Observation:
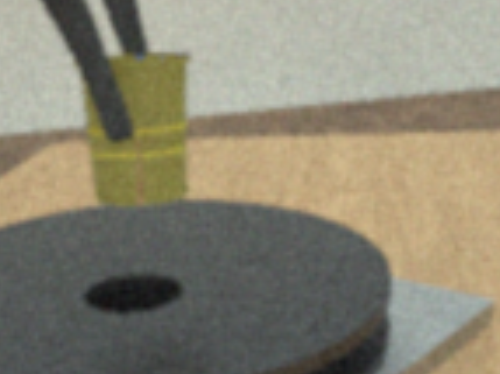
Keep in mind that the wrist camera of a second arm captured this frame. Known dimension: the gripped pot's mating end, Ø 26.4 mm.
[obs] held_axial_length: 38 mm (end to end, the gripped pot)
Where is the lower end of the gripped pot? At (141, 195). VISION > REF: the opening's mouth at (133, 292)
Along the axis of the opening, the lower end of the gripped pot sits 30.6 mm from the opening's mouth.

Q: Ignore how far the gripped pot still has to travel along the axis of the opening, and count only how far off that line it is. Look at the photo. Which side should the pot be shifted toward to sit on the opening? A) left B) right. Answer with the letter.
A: A

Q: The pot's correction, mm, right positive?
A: -5.1 mm

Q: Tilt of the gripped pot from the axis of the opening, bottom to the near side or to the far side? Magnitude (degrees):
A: 4.0° to the near side
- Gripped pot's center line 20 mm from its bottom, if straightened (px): (135, 125)
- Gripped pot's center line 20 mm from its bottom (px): (137, 124)
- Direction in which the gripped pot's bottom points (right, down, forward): [0.06, 0.95, 0.31]
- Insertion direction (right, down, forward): [0.08, 0.92, 0.37]
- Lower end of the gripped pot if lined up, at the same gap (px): (123, 194)

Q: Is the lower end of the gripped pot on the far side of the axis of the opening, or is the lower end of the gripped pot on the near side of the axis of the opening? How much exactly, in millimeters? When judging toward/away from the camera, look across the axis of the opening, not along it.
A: Hard to tell from this view: probably between 8.0 mm to the near side and 4.0 mm to the far side. A closer look or another angle would help.
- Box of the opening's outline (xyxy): [82, 273, 183, 313]

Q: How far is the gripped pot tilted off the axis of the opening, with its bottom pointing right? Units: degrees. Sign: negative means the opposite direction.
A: -1.4
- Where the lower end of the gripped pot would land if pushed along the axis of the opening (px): (150, 294)
